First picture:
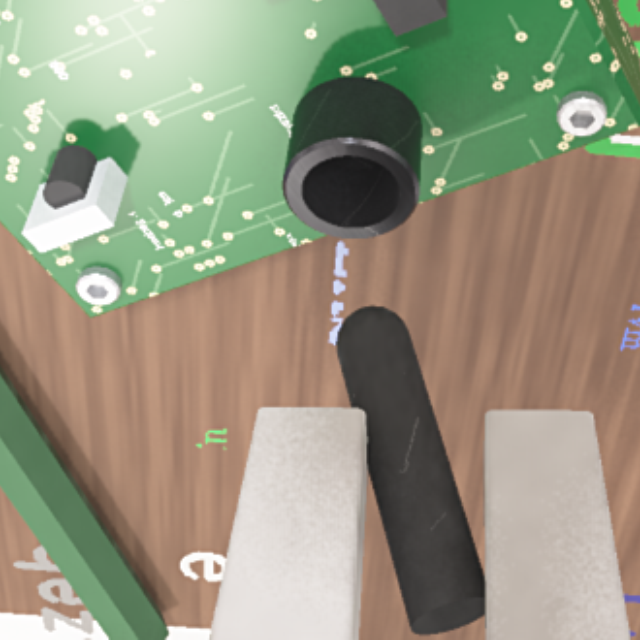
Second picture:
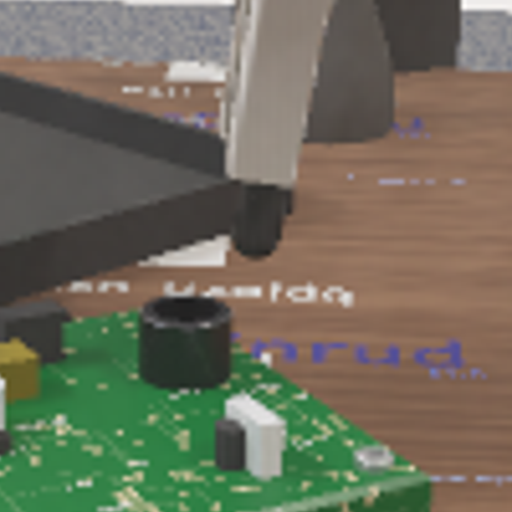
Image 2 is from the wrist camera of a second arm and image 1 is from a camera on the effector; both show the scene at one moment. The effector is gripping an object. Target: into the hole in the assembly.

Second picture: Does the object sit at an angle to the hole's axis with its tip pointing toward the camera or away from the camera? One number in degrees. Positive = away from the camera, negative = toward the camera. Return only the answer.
-18
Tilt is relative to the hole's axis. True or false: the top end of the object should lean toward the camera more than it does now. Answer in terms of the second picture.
True
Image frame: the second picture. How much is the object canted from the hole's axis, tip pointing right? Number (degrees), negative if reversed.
-11
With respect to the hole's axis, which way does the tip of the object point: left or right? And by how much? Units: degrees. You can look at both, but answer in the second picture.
left, 11°
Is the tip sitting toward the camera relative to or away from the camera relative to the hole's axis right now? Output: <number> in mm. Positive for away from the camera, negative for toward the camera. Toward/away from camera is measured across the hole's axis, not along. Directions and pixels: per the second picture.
2
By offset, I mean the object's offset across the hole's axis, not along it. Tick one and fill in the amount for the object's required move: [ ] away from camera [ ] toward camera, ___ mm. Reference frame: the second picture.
Toward camera, 2 mm
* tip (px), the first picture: [364, 312]
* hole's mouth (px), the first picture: [350, 192]
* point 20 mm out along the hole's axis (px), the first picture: [334, 350]
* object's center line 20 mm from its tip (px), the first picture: [419, 502]
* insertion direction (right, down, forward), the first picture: [0.03, -0.61, 0.79]
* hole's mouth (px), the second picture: [186, 309]
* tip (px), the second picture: [250, 259]
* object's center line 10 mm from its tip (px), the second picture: [264, 191]
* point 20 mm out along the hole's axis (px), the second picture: [187, 177]
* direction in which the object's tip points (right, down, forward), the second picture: [-0.21, 0.97, -0.09]
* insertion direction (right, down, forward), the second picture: [-0.01, 0.97, 0.22]
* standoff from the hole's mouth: 7 mm
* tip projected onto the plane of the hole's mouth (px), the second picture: [249, 305]
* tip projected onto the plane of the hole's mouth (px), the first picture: [368, 259]
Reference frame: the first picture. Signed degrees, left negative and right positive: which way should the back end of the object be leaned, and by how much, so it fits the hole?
-19°
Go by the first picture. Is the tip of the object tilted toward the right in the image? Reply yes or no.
no
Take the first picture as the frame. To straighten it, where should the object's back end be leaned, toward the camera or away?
It should be leaned toward the camera.
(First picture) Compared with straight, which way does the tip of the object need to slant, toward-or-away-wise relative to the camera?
Away from the camera
